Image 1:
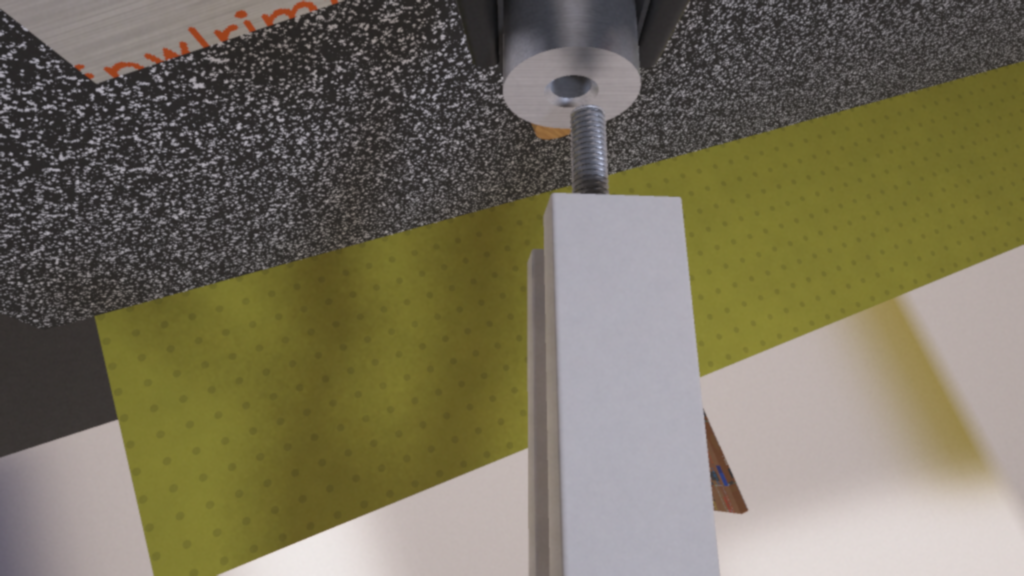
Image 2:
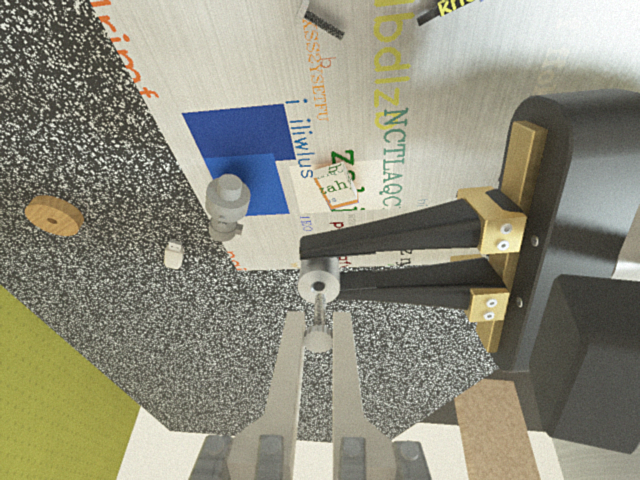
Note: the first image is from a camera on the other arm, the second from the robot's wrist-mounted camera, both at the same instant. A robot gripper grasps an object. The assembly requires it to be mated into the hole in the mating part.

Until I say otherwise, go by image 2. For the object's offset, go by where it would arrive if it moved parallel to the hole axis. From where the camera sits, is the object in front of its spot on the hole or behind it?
behind
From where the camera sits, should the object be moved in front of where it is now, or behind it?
in front
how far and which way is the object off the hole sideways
1.1 mm right
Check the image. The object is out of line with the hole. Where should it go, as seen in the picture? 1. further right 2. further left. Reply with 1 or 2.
2
